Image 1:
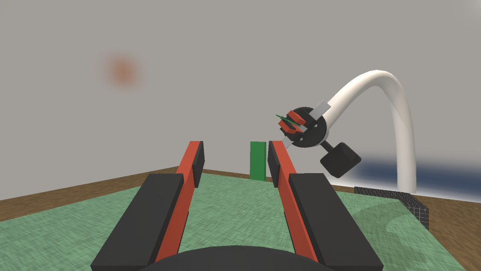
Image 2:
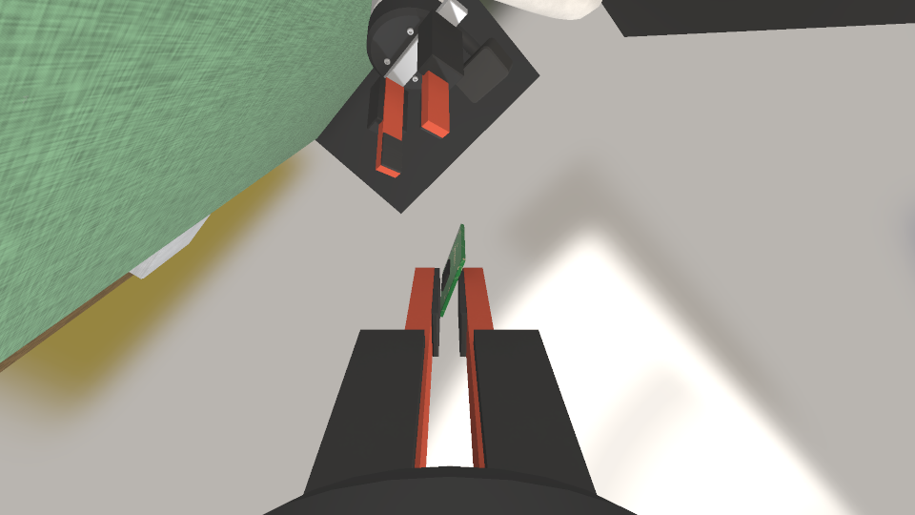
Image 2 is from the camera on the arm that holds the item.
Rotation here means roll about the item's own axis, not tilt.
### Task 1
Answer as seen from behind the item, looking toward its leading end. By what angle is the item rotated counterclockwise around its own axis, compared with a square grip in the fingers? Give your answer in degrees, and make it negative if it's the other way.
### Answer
-19
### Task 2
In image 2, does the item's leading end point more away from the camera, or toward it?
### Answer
Away
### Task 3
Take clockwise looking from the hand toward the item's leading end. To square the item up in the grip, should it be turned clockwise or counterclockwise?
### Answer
Counterclockwise
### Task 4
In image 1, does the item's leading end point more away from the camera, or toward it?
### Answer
Toward
